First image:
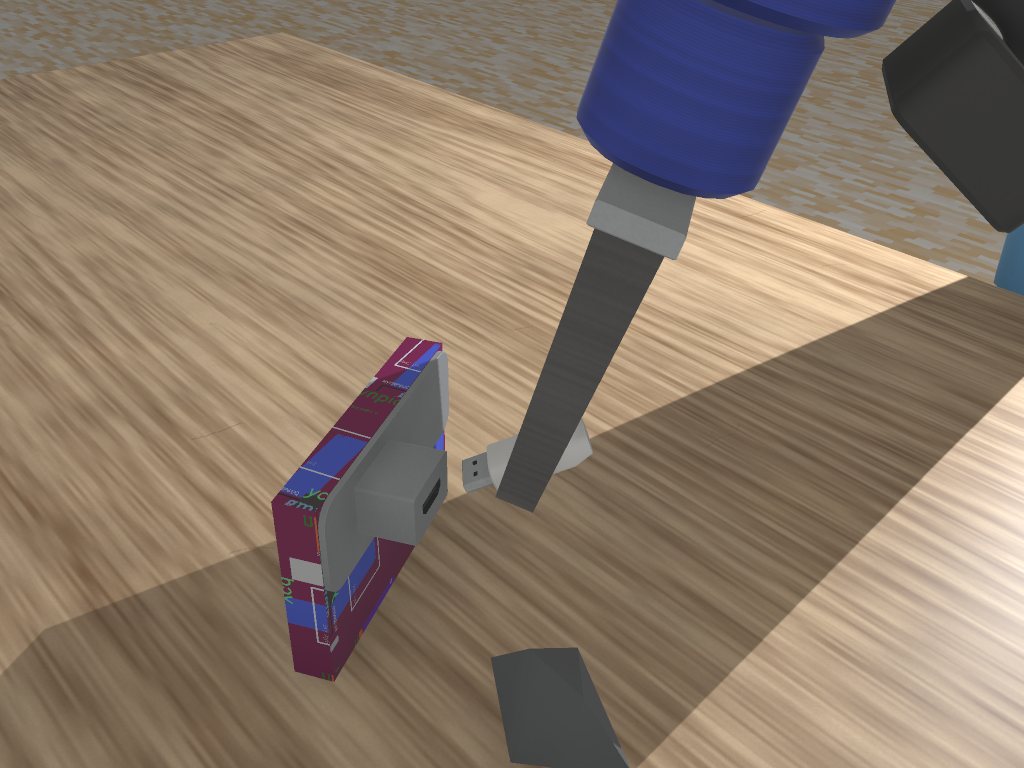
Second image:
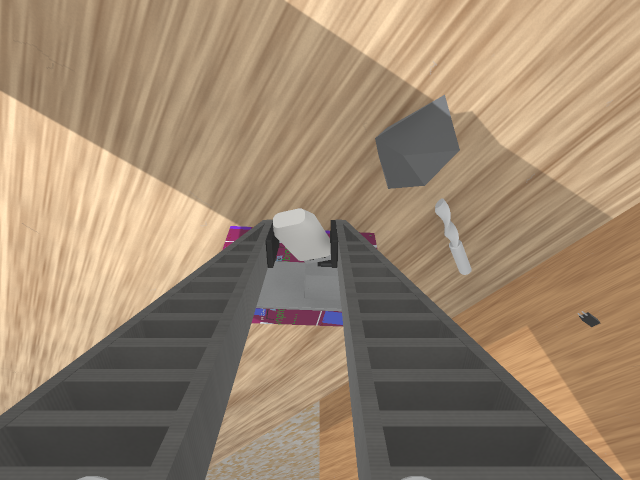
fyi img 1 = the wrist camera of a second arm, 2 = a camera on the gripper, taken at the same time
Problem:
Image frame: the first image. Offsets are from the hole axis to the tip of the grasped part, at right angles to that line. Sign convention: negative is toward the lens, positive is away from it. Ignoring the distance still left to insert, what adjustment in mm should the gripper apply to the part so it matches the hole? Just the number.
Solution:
-2

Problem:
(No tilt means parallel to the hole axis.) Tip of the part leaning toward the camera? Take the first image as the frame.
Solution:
Yes

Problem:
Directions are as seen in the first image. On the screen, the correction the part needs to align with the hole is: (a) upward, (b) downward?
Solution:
(b) downward

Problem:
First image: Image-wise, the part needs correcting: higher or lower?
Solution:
Lower

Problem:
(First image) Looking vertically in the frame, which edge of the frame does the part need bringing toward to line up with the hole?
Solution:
The bottom edge

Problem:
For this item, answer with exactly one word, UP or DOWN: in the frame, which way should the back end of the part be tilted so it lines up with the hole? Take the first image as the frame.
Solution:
DOWN

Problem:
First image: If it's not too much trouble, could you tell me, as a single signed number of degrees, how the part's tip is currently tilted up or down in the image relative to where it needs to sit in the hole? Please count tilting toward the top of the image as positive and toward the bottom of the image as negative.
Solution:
-30°

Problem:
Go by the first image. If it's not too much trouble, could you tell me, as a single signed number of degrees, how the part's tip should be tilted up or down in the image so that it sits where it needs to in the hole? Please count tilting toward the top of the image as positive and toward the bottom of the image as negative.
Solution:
+30°
